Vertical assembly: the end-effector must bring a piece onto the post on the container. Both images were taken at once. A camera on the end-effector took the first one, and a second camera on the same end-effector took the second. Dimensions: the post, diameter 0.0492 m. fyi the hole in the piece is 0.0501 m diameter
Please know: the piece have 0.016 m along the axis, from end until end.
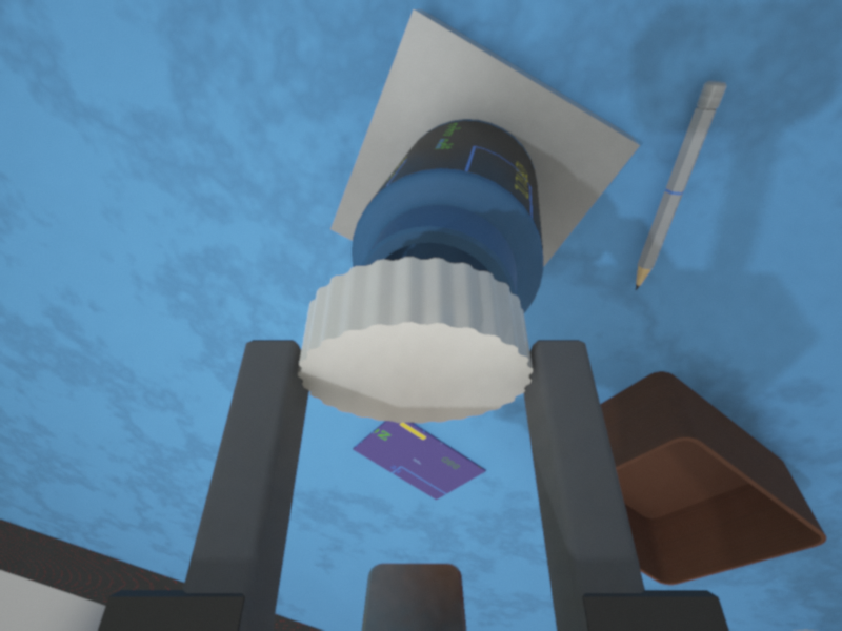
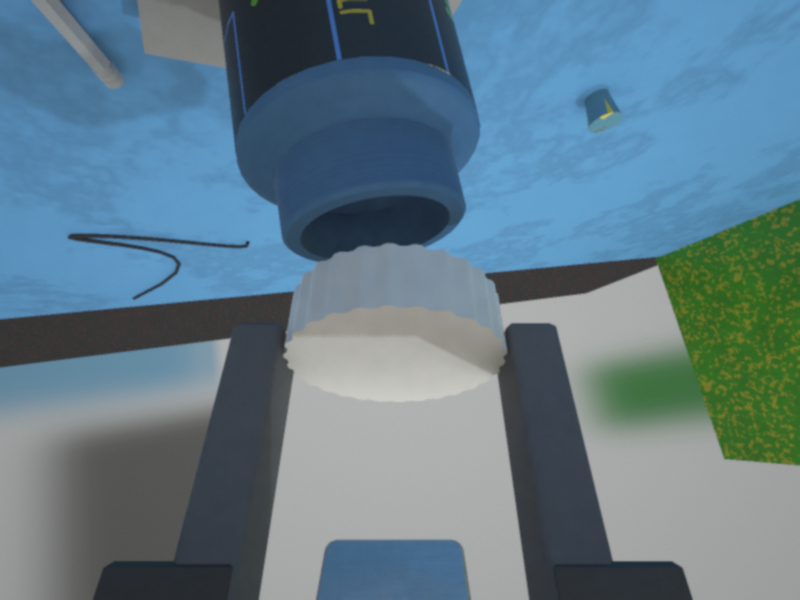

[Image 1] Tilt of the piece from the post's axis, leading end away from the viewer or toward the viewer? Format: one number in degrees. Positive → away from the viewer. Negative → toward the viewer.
-18
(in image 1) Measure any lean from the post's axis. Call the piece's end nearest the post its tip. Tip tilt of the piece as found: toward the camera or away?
As found, the tip is tilted 18° toward the camera.
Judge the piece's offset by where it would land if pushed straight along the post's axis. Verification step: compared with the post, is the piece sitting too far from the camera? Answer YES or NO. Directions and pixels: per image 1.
NO
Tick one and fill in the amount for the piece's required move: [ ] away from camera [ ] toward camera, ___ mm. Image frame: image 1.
Away from camera, 6 mm
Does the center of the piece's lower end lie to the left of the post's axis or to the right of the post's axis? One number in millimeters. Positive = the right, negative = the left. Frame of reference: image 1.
-3
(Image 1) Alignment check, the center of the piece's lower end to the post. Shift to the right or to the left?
right
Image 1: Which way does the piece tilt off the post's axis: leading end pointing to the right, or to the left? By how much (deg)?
15 deg left
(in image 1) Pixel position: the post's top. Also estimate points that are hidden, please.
(433, 302)
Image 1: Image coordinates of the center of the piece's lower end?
(416, 327)
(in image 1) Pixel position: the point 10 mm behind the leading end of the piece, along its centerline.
(415, 361)
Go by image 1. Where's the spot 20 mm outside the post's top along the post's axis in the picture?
(421, 344)
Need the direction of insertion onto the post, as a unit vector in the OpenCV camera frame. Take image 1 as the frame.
[0.19, -0.58, 0.80]
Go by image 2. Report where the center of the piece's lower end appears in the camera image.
(395, 310)
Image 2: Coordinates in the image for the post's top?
(376, 232)
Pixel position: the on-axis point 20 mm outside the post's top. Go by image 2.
(389, 304)
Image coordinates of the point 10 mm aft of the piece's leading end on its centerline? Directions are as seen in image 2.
(395, 343)
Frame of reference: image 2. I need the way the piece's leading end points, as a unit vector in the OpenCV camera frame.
[0.00, -0.83, 0.55]
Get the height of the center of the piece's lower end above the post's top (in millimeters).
21
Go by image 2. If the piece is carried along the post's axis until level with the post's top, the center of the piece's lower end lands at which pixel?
(382, 240)
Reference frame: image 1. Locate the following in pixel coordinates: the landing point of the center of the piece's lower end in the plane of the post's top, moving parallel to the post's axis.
(429, 285)
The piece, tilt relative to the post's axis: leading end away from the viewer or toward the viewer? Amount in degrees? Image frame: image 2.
21 deg away
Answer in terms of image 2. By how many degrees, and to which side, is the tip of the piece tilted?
10° to the right
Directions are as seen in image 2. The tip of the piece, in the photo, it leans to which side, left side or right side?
right
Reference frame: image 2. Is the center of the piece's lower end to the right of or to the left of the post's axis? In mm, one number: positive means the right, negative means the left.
1
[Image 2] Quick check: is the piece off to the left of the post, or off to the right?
It's off to the right.
